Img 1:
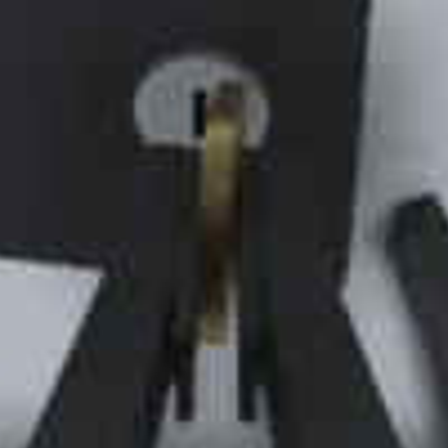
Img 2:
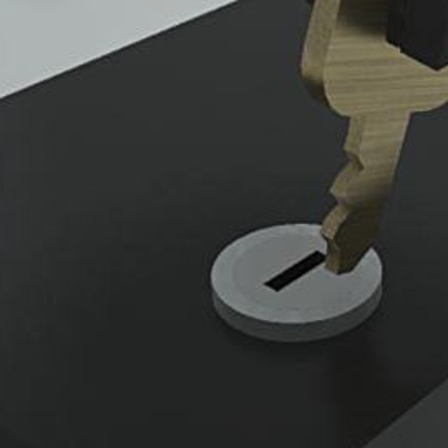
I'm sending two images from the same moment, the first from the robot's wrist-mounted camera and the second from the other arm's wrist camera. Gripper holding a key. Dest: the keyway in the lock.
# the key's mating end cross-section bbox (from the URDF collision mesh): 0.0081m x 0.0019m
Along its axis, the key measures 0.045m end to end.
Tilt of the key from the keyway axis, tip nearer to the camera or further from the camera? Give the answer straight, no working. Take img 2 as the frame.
Nearer

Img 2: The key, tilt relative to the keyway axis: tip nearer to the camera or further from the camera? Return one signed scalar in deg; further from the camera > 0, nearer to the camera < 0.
-13.4

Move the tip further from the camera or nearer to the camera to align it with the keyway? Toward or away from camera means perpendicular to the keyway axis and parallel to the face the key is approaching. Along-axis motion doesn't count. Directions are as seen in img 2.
Further

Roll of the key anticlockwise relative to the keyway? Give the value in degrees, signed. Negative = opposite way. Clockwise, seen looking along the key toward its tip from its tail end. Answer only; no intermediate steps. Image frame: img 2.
0.0

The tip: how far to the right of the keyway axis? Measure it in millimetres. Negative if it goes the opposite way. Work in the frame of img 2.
4

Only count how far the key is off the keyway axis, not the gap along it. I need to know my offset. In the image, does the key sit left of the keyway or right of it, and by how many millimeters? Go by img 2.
Right of it, 4 mm

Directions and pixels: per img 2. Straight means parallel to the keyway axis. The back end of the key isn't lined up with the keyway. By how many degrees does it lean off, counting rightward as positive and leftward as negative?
+14.3°

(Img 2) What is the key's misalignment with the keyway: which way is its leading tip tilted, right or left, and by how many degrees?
Left, 14.3 degrees
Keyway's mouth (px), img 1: (200, 115)
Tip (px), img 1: (241, 129)
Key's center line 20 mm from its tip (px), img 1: (230, 176)
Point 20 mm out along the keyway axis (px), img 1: (179, 206)
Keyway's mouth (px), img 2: (297, 271)
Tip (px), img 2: (338, 270)
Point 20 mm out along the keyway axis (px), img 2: (294, 113)
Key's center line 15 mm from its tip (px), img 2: (372, 140)
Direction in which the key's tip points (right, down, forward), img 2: [-0.28, 0.93, 0.24]
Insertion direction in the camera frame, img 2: [-0.07, 0.86, 0.50]
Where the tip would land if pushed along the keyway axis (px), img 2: (338, 291)
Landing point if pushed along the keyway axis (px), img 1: (243, 117)
